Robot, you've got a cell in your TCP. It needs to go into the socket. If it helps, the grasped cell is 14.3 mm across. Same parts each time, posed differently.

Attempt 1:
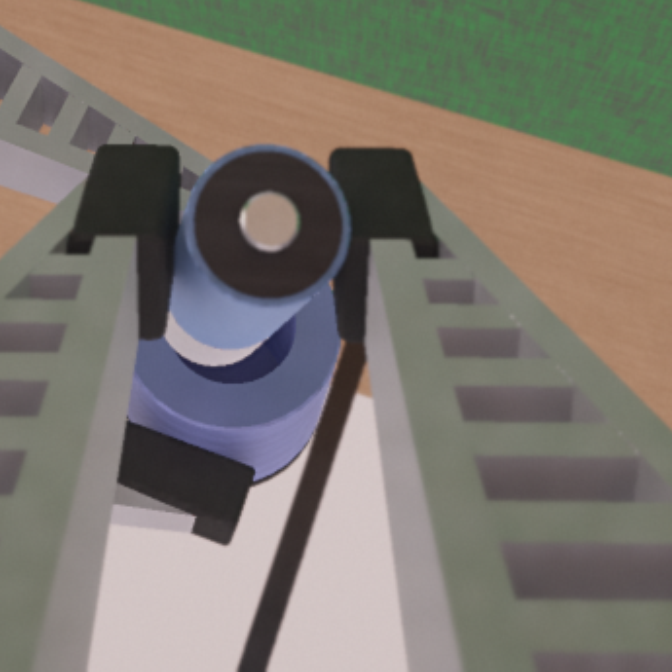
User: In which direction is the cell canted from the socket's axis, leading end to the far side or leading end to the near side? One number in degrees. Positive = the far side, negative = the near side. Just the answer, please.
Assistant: +16
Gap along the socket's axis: 12 mm

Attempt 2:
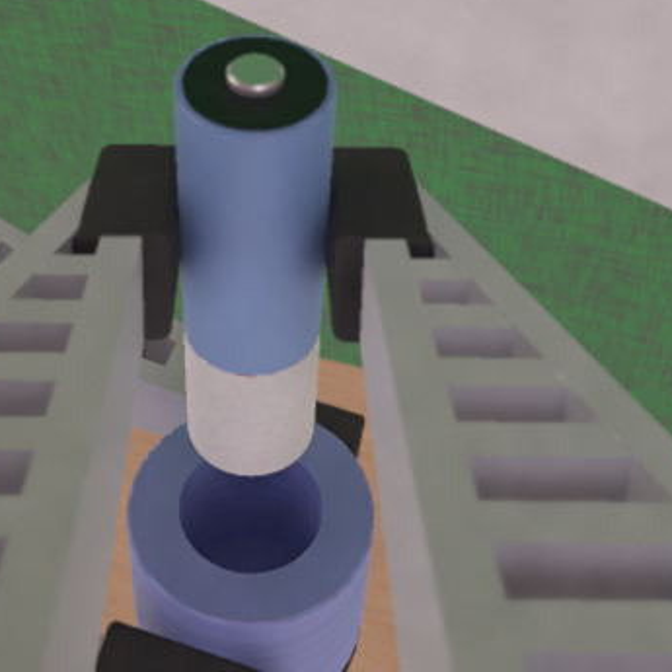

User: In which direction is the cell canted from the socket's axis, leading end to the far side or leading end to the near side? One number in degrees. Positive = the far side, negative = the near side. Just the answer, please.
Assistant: 0
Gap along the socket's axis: 13 mm

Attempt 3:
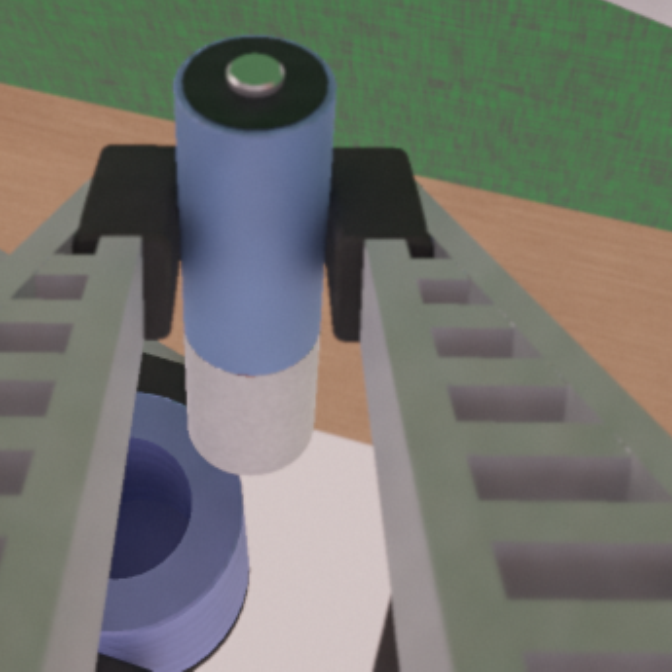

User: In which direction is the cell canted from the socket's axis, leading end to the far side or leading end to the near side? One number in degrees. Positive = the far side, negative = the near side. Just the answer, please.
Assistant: -12
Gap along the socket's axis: 13 mm

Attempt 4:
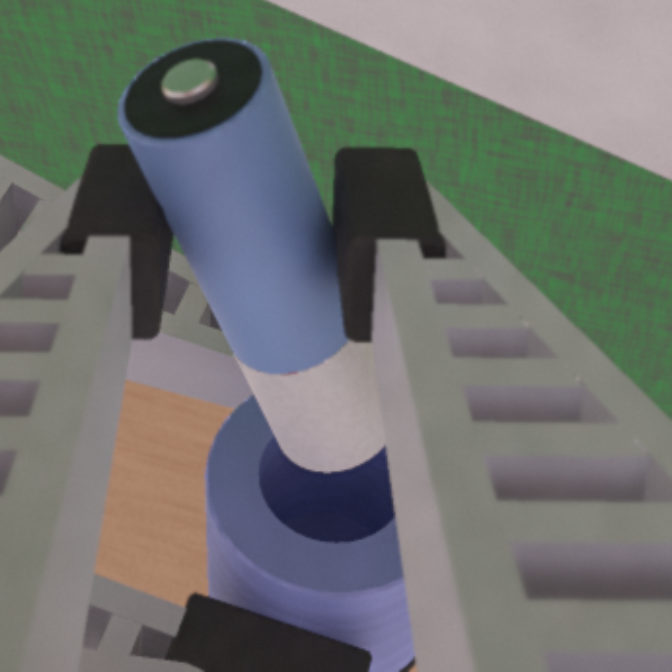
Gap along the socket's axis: 8 mm

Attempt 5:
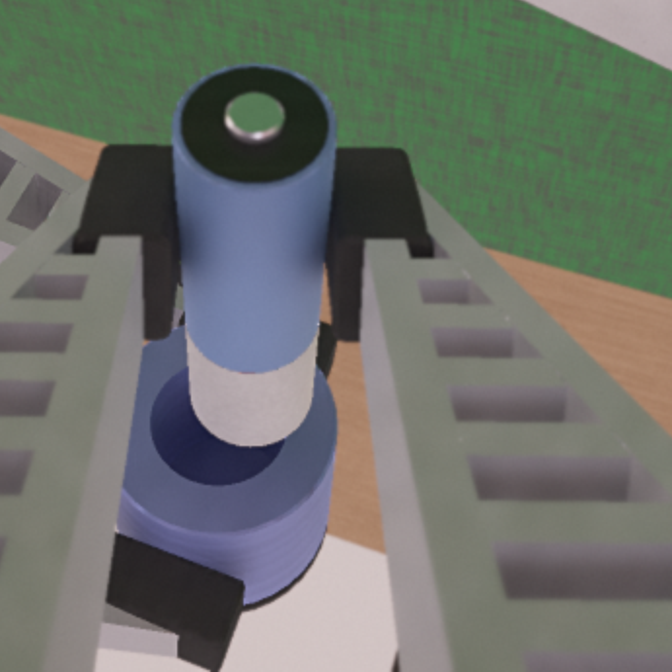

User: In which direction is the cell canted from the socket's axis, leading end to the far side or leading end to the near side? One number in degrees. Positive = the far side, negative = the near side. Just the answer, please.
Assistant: +2
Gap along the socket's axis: 10 mm

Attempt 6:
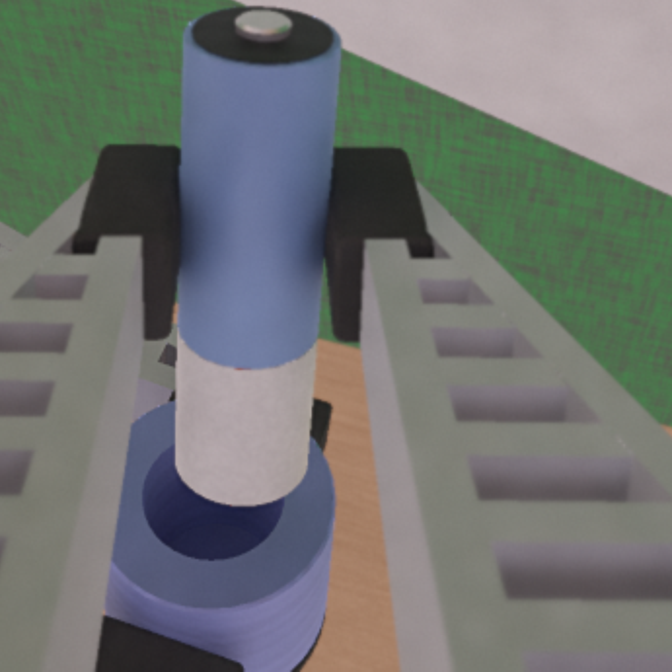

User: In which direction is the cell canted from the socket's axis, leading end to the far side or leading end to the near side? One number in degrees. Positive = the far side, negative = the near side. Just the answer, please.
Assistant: -15
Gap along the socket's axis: 16 mm
